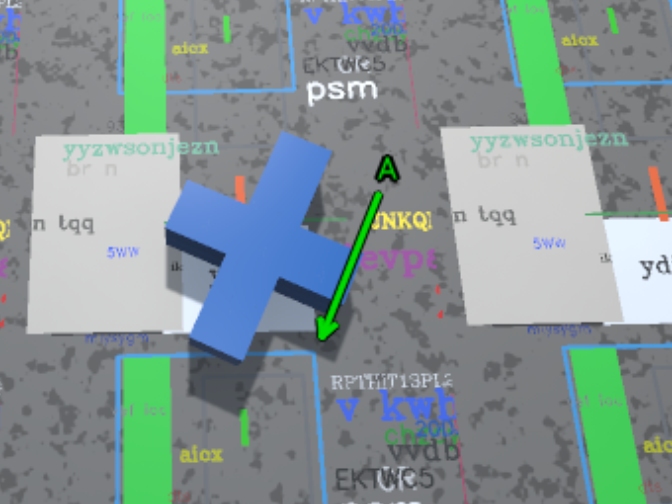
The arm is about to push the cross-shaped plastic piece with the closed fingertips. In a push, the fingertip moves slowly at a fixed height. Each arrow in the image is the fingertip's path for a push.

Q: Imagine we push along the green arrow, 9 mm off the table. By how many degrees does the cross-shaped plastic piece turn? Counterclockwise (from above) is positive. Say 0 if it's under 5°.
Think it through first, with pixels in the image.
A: The push goes from (378, 194) to (322, 336).
In the image, it goes mostly down.
The center of mass is at (259, 248).
The push's line passes right of the center of mass.
Pushing down, right of the center of mass, turns it clockwise.
Answer: -44
